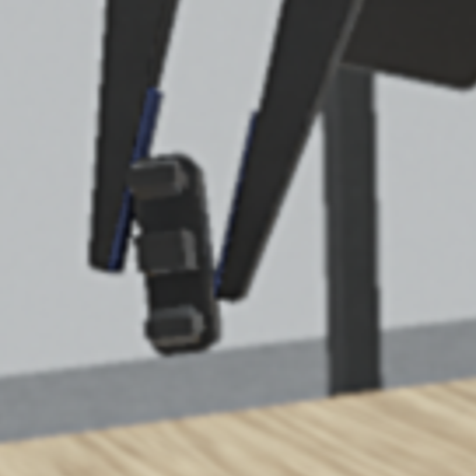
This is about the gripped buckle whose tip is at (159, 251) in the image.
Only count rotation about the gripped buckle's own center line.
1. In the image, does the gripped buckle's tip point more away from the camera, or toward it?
toward
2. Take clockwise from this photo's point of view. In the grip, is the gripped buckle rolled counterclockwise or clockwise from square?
counterclockwise
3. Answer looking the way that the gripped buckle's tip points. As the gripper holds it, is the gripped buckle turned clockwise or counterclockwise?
clockwise
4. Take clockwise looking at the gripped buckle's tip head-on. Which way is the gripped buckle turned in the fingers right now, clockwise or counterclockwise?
counterclockwise
